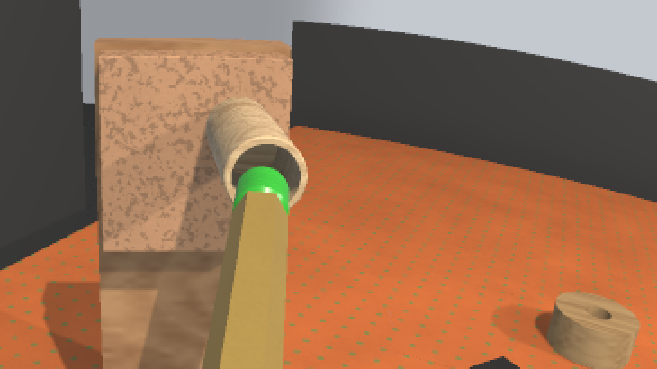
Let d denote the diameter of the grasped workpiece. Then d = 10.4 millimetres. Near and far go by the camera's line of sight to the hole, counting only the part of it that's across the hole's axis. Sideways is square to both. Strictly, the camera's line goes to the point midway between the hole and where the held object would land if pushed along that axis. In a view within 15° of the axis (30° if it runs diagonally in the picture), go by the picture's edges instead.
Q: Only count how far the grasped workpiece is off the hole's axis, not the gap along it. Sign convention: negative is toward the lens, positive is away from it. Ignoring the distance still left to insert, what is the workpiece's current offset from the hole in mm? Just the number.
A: -1.6
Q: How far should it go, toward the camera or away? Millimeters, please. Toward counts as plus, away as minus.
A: -1.6 mm
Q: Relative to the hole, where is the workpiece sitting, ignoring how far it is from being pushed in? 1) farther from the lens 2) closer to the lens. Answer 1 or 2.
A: 2
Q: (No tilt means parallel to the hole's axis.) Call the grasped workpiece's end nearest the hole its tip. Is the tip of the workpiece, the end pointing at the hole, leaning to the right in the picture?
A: Yes
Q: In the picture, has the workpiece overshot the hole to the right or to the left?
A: It has overshot to the left.
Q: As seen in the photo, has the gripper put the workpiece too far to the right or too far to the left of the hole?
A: It has put it too far to the left.
